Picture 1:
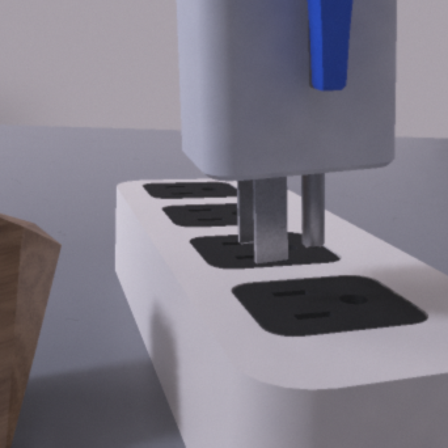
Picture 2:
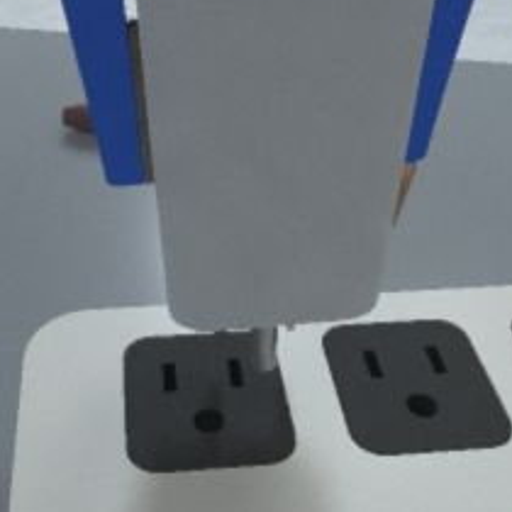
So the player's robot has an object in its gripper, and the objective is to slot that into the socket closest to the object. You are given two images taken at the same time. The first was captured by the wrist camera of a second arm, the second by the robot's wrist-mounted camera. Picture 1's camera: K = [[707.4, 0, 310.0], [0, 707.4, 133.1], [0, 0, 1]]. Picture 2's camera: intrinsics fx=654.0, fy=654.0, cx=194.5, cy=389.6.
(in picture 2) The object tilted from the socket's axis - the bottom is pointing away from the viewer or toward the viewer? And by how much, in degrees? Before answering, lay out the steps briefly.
If it were straight, the object would be seen about 44° from end-on
It's seen about 48° from end-on
Its top leans 48 - 44 = 4° away from the viewer, so its bottom points toward the viewer
So: toward, 4°

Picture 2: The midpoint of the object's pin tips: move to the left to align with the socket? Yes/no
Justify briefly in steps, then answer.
Bottom at (258, 342), socket at (205, 395)
Gap along the axis ≈ 8.2 mm
Pushed straight in, it lands at (254, 371)
Its miss has a component of 47.3 px to the right
Scale that way ≈ 5.27 px/mm
Offset = 47.3 / 5.27 = 9.0 mm
So: yes

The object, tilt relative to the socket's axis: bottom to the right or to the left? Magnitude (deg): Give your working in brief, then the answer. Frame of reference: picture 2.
Bottom at (258, 342)
50 mm back along its center line: (265, 51)
If it were straight, that would be at (292, 62)
The difference has a component of 27.2 px to the left
At about 7.93 px/mm, that's 27.2 / 7.93 = 3.4 mm
Its top leans asin(3.4 / 50) = 4° that way, so its bottom points to the right
So: right, 4°

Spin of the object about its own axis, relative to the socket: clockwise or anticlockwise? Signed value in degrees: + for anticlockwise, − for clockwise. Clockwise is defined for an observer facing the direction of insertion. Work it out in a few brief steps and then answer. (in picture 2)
Across its bottom, its midline runs from (219, 345) to (296, 339)
Matched to the socket, that would run from (219, 346) to (296, 338)
So it's rolled about 2° clockwise
So: -2

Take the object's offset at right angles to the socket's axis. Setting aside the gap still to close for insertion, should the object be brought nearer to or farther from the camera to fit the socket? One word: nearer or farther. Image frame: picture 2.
nearer
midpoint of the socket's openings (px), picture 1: (326, 301)
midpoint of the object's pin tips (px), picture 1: (286, 248)
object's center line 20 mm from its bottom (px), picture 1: (285, 152)
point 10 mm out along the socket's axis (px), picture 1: (328, 251)
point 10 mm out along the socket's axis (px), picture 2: (206, 359)
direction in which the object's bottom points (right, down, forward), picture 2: [0.05, 0.69, 0.72]
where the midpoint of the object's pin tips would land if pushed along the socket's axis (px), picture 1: (284, 287)

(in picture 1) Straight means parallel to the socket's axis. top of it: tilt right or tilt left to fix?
right

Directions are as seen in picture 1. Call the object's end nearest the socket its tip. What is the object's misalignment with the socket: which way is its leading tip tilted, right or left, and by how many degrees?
Right, 3 degrees
